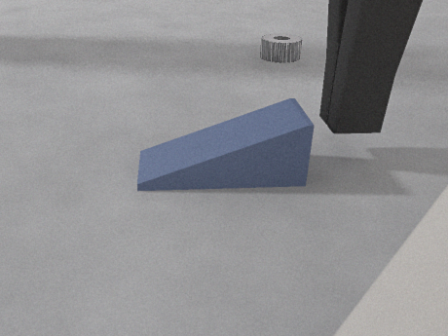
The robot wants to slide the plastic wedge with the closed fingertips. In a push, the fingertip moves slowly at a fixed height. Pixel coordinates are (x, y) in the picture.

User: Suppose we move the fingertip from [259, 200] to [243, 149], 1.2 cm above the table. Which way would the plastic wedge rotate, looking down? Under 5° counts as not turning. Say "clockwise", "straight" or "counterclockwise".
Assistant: straight
